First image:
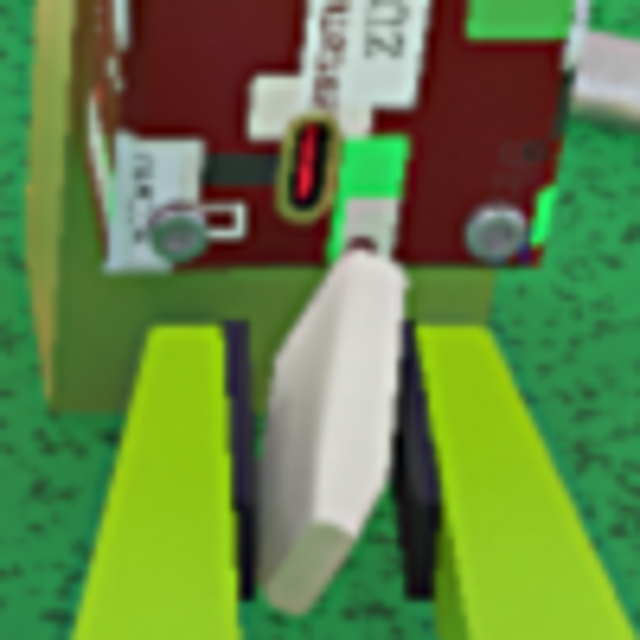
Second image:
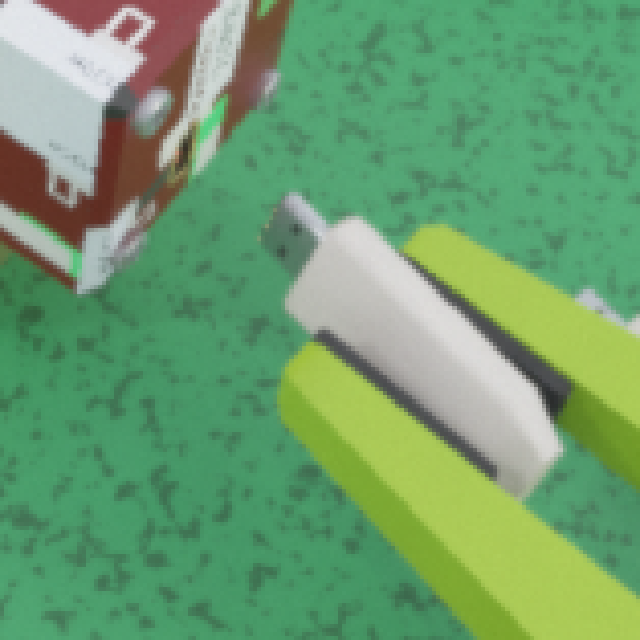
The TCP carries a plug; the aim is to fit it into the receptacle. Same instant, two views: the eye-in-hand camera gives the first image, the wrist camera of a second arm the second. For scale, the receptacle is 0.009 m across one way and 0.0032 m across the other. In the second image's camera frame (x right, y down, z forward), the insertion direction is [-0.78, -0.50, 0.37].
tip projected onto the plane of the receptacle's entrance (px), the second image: (187,160)
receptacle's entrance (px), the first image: (308,166)
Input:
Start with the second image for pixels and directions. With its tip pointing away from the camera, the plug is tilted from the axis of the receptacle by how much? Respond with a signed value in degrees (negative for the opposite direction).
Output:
+8
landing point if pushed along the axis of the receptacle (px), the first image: (321,198)
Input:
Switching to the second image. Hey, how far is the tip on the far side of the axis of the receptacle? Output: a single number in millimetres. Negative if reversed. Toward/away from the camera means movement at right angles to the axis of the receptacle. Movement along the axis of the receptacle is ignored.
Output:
+3
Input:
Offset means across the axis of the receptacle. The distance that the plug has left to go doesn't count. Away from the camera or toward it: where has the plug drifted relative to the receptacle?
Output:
Away from it
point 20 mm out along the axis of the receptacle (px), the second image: (336,251)
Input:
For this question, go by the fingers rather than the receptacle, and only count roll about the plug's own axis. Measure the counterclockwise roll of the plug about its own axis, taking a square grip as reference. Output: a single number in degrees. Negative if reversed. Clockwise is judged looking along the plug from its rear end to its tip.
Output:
-25
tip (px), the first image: (345,274)
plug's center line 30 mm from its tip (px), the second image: (473,414)
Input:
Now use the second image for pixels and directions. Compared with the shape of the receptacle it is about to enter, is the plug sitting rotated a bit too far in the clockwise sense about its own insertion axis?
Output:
Yes
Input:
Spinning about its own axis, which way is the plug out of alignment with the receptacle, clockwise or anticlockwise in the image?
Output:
It's out clockwise.
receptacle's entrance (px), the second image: (183,153)
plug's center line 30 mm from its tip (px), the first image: (318,491)
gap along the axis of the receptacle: 12 mm
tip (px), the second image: (275,217)
